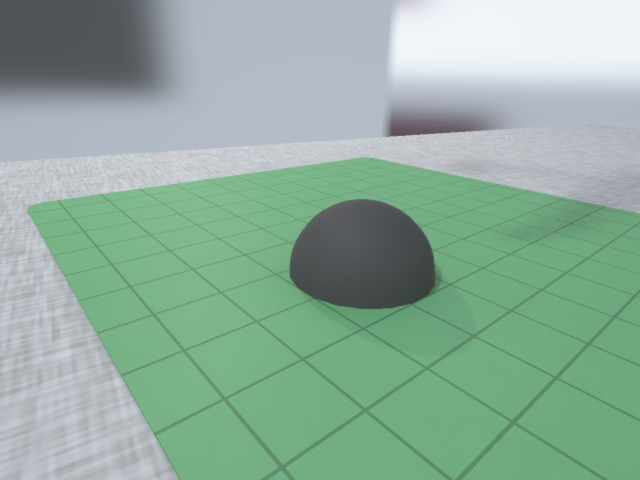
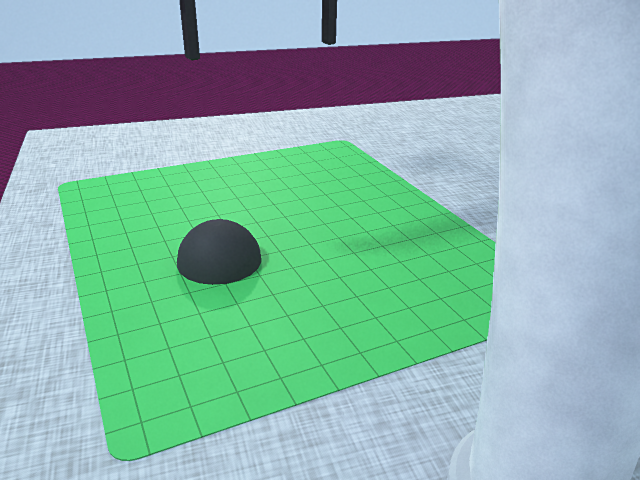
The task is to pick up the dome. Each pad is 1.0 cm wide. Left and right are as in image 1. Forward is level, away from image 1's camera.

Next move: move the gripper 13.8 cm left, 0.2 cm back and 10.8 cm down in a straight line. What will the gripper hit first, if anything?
Nothing
